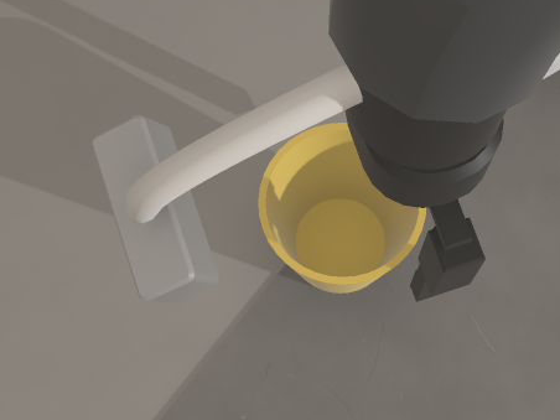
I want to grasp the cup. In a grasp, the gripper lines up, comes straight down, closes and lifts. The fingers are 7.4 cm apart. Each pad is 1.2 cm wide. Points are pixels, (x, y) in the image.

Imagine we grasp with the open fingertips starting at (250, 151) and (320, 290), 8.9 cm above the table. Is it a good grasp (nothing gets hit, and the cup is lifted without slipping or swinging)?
No
